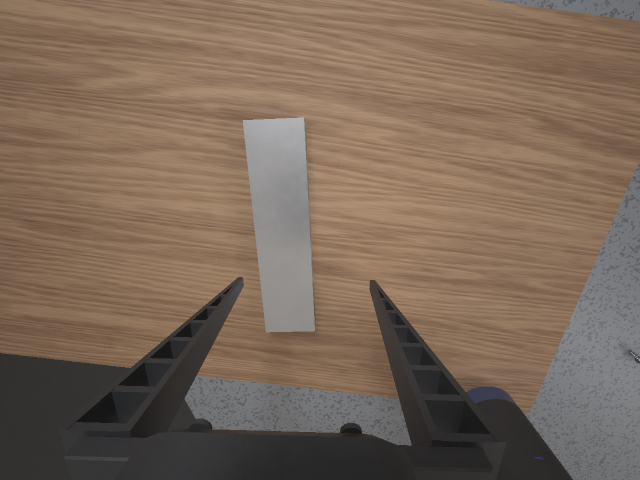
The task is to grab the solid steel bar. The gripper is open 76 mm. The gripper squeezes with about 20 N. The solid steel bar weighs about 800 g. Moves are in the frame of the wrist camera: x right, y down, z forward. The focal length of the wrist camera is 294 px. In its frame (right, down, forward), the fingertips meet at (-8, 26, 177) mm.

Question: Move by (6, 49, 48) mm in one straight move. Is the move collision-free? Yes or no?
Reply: Yes

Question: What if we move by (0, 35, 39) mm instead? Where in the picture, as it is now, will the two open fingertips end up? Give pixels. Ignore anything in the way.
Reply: (257, 321) and (360, 323)

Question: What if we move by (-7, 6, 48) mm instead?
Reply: (251, 280) and (350, 282)
